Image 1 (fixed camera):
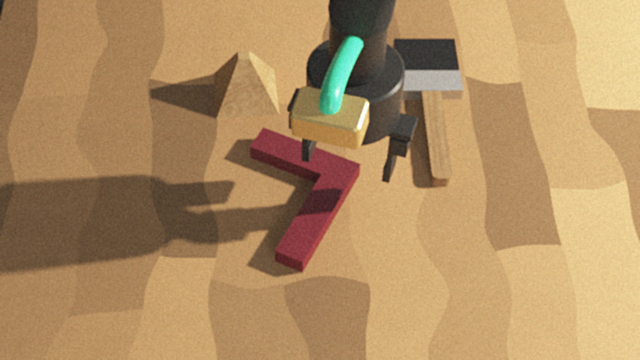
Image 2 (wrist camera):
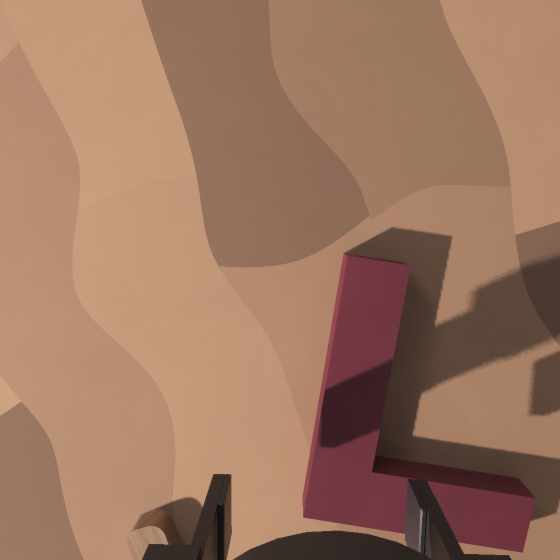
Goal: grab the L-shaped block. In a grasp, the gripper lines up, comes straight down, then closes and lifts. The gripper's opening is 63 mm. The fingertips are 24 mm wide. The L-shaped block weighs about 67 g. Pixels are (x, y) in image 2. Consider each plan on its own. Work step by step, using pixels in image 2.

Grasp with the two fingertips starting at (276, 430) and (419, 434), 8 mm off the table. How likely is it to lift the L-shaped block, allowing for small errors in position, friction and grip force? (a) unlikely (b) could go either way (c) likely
Way in: clear.
The fingers overlap it by 8 mm from their tips.
Width at the pads: 28 mm
Once gripped, the pads press on it head-on.
Weight: about 67 g
Center of mass: (386, 432), 18 mm horizontally from the middle of where it's gripped
The pads can hold that.
Answer: c

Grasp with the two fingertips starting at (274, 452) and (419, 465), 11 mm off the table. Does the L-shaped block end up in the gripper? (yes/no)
Way in: a finger hits the L-shaped block at (424, 479).
Answer: no

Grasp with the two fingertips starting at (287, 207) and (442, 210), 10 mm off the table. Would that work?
Way in: clear.
Between the pads: nothing. They close 7 mm to the side of it.
Answer: No.
